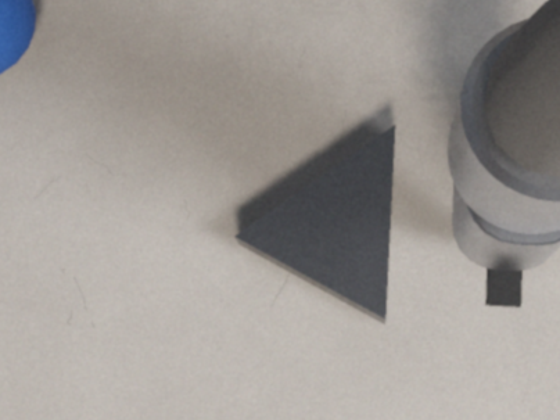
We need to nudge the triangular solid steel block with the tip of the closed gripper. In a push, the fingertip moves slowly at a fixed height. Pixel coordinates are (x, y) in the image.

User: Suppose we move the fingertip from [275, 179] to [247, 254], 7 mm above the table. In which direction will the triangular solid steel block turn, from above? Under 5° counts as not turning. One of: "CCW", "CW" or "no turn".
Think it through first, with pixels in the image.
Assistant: In the image, it goes mostly down.
The center of mass is at [339, 230].
The push's line passes left of the center of mass.
Pushing down, left of the center of mass, turns it counterclockwise.
Answer: CCW
